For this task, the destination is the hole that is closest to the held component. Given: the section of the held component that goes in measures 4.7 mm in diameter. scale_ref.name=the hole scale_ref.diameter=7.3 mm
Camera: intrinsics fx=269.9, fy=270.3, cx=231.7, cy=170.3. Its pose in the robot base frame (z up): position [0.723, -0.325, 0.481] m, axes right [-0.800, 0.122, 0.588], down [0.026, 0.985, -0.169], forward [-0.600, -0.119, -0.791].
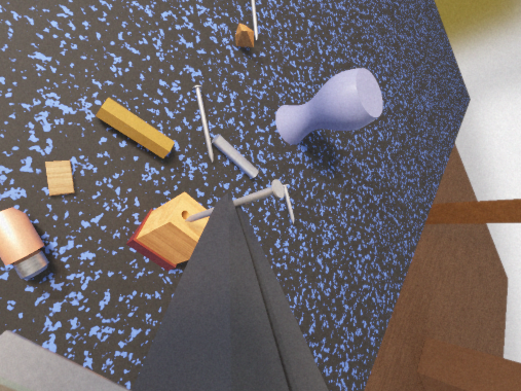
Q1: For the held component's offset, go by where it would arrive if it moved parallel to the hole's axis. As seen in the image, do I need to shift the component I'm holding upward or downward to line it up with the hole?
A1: upward
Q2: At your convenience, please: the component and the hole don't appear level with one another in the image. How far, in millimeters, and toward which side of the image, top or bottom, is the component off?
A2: Toward the bottom, 4 mm
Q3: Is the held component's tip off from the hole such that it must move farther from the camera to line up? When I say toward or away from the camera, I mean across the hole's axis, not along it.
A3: yes
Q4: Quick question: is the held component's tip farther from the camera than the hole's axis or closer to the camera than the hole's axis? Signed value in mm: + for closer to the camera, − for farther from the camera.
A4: +6
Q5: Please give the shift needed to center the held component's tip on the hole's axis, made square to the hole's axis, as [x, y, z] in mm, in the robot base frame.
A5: [-4.2, -4.8, -2.1]
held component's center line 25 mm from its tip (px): (209, 212)
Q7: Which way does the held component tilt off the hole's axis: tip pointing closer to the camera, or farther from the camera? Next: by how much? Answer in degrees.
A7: 0.3 degrees closer
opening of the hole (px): (185, 215)
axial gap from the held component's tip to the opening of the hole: 3 mm
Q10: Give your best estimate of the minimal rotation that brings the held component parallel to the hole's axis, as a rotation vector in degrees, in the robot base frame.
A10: [4, 1, 1]
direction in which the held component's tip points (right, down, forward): [-0.73, 0.33, 0.60]
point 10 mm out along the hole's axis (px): (193, 210)
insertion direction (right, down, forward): [-0.69, 0.40, 0.60]
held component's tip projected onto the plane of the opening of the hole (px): (182, 222)
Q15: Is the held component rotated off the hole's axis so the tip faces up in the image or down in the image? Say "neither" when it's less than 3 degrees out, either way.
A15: up
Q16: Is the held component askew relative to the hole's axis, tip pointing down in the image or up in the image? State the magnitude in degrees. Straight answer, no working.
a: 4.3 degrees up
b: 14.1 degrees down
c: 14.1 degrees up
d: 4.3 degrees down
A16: a
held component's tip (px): (185, 221)
